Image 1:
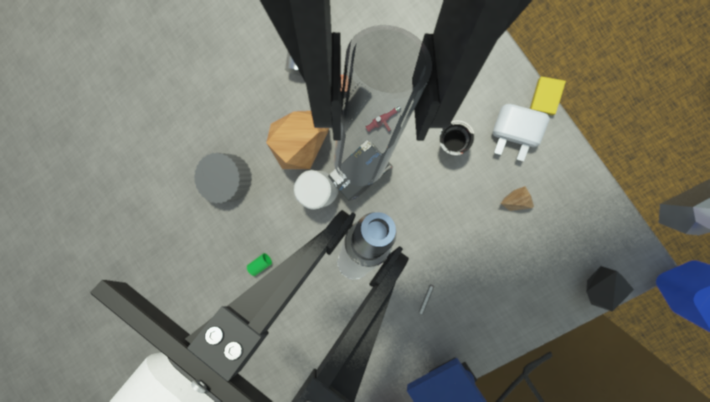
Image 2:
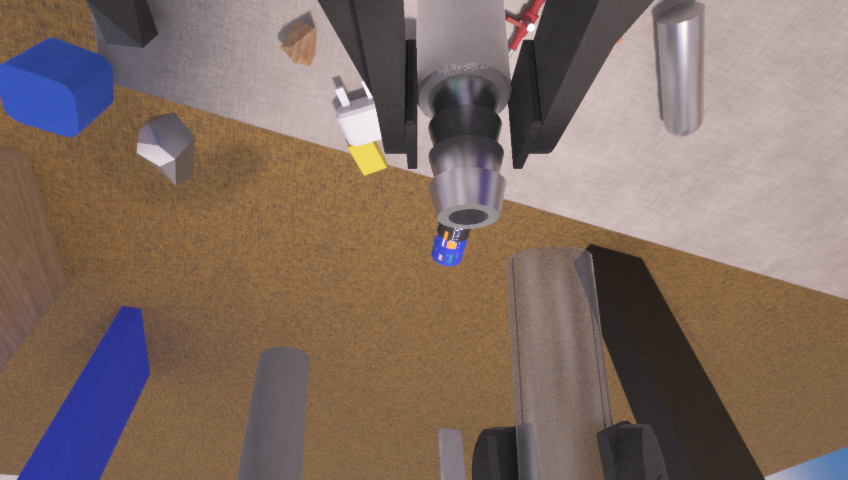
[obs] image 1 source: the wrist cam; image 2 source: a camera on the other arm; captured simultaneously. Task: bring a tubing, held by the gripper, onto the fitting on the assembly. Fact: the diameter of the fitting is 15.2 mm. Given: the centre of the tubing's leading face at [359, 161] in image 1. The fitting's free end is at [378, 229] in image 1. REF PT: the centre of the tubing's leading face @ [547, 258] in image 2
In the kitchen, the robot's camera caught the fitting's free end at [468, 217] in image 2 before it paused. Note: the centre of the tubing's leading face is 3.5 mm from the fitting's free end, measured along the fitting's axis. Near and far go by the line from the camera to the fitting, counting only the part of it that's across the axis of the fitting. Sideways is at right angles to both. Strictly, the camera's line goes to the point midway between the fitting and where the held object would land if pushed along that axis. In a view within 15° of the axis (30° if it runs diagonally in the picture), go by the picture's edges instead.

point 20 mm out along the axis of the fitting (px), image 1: [388, 215]
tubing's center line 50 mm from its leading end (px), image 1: [386, 68]
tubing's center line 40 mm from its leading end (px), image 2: [566, 460]
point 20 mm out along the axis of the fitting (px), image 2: [472, 322]
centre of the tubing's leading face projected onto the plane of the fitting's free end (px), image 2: [546, 243]
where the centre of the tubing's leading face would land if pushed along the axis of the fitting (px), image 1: [358, 165]
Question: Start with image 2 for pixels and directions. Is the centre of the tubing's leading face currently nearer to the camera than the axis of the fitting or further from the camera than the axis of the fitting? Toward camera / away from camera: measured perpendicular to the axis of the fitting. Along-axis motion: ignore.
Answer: further
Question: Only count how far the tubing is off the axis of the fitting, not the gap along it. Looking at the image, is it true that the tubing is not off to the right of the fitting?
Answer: No
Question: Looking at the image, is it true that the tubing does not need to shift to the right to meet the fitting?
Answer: Yes
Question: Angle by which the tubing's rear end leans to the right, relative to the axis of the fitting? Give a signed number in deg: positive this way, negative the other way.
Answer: -1
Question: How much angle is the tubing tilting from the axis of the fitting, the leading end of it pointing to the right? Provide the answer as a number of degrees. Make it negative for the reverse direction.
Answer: +1
